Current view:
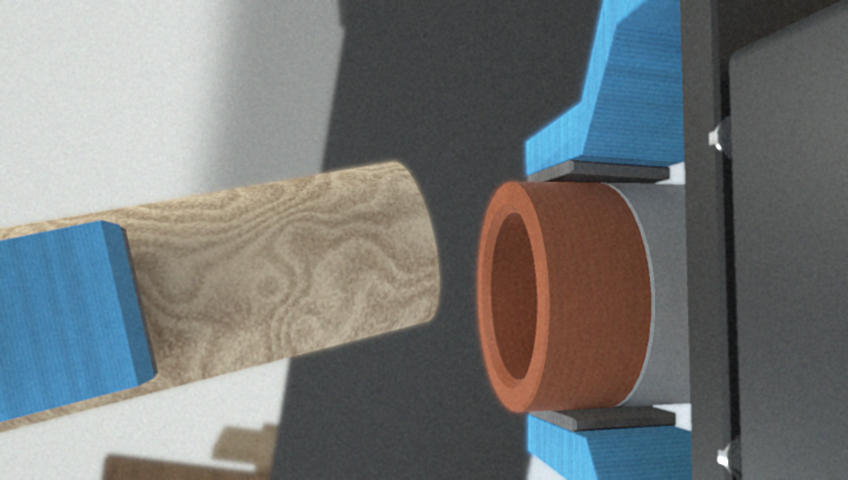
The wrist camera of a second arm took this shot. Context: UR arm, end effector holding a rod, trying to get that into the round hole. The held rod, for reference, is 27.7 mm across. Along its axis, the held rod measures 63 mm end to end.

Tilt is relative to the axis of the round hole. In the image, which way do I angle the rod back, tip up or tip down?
Tip down
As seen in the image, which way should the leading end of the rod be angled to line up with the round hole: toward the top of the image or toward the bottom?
bottom
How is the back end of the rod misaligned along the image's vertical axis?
Tilted down
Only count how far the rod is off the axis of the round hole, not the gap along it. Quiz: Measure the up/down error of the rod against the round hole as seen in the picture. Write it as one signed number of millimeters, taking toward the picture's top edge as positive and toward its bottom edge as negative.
+9.1 mm
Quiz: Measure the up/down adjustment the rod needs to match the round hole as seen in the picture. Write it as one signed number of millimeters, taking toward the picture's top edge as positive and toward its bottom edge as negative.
-9.1 mm
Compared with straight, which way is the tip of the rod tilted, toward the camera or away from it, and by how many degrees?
Away from the camera, 9°
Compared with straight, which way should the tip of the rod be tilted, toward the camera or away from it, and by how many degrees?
Toward the camera, 9°
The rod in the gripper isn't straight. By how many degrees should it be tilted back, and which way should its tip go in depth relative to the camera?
9°, tip toward the camera
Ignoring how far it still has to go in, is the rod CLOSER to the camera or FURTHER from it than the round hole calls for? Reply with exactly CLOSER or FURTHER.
FURTHER
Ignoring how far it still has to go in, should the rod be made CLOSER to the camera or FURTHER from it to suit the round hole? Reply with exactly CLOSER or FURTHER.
CLOSER
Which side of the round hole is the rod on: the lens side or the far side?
the far side
